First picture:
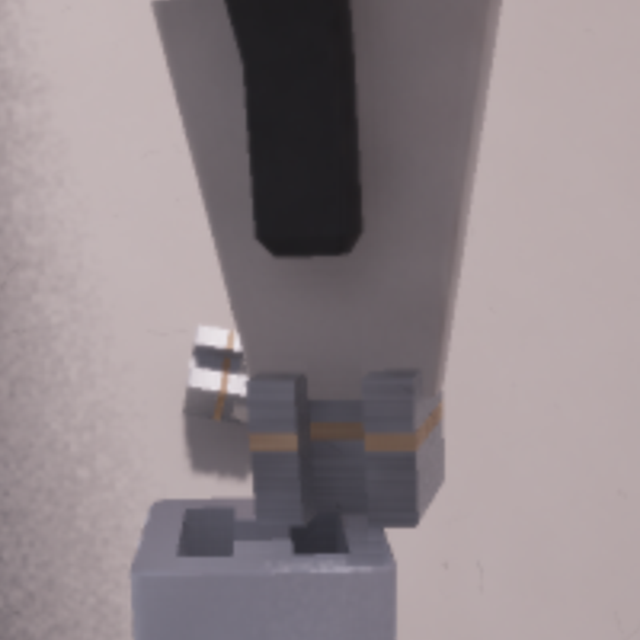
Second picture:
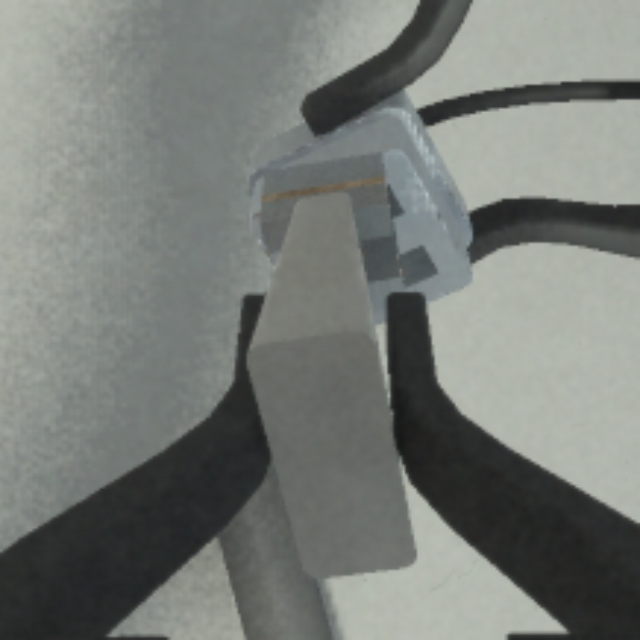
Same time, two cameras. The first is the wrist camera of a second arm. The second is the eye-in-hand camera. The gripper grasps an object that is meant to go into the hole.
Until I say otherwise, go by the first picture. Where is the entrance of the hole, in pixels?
[262, 529]

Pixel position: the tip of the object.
[354, 505]

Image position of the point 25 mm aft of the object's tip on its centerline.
[342, 274]

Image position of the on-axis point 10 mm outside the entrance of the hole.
[260, 441]

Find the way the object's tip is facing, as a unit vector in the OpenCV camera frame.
[0.07, 0.97, 0.24]

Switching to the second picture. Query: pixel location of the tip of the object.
[333, 208]

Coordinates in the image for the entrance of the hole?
[362, 252]

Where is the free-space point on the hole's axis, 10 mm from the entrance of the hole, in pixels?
[363, 286]

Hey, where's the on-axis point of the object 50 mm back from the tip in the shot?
[336, 444]

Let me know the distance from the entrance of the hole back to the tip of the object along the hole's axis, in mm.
3 mm

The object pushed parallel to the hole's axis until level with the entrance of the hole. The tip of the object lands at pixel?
[333, 200]

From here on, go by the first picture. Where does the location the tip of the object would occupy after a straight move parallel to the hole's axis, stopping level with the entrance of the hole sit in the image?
[354, 528]

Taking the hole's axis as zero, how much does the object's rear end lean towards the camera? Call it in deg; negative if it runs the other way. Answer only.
-1

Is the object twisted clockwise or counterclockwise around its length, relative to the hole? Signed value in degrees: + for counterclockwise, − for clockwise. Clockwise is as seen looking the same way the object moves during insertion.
-18

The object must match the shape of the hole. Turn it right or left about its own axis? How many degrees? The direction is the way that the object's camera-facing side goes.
right, 18 degrees

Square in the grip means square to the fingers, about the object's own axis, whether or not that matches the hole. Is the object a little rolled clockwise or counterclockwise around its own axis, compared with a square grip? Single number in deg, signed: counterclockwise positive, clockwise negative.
10

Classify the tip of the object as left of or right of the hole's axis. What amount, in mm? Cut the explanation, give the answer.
right, 10 mm

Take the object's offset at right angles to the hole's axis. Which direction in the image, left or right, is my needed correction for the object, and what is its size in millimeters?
Left, 10 mm

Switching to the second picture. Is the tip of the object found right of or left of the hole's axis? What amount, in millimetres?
left, 4 mm

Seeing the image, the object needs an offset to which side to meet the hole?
The right
